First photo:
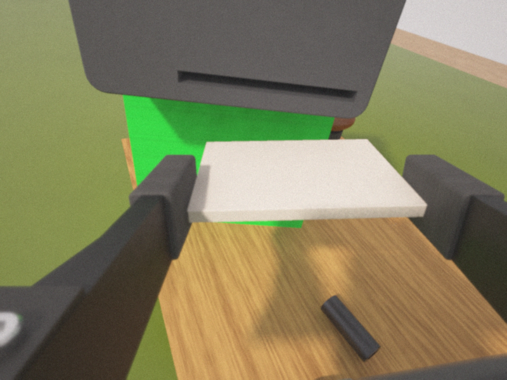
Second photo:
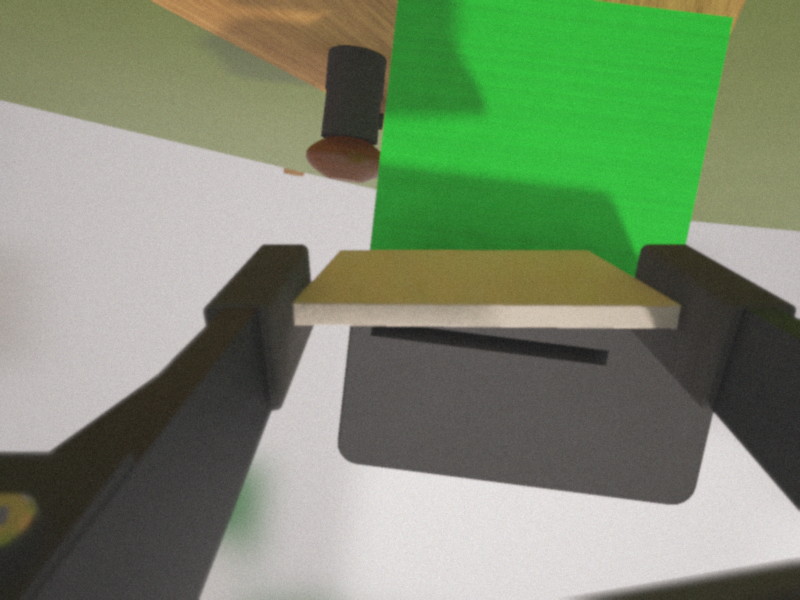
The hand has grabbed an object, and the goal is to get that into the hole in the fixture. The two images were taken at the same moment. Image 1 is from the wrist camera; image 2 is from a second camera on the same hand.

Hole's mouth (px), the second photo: (489, 343)
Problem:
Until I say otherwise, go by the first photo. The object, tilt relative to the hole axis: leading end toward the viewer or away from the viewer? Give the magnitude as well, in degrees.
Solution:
Away, 7.8 degrees
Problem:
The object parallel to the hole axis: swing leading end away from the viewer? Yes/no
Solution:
No
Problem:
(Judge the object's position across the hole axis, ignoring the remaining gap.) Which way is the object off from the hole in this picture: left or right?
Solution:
right
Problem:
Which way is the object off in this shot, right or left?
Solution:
It's off to the right.
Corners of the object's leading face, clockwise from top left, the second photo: (340, 249), (587, 250), (586, 265), (341, 264)
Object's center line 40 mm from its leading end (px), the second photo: (478, 301)
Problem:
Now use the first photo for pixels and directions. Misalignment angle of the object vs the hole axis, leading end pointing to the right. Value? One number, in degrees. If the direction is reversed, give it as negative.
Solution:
-2.2
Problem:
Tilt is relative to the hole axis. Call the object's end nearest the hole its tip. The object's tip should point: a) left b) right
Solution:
b
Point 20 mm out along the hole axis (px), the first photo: (272, 110)
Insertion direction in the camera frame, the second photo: [0.03, -0.15, 0.99]
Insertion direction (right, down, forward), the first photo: [-0.03, -0.63, 0.78]
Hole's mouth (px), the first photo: (269, 86)
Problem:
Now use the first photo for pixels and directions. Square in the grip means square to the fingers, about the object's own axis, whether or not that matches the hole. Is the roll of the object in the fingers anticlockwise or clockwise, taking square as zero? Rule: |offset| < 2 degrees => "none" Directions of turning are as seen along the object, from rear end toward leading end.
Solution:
none
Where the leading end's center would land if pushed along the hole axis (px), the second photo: (462, 257)
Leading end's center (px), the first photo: (287, 145)
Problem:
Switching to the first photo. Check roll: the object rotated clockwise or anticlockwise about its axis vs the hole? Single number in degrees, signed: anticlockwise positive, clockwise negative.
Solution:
7.1
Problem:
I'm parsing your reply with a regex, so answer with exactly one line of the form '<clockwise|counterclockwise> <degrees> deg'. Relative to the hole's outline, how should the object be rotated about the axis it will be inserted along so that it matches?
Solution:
clockwise 7.1 deg
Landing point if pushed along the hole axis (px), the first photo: (286, 143)
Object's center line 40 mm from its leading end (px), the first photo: (303, 197)
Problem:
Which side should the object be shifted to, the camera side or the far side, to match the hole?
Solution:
The camera side, 24.7 mm.
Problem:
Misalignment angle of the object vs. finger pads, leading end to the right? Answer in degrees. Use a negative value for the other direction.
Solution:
-2.1
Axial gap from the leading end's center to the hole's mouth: 1.5 mm
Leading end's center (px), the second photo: (462, 257)
